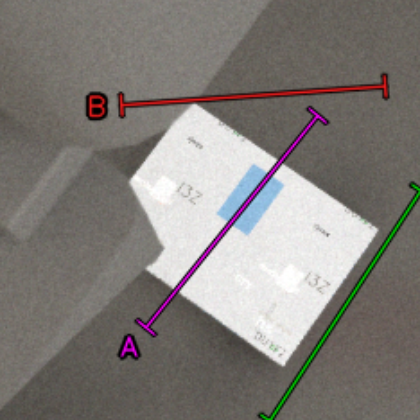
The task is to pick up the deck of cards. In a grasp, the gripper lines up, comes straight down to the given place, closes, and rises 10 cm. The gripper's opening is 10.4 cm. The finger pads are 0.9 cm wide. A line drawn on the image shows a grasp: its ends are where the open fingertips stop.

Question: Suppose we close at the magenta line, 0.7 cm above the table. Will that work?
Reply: Yes
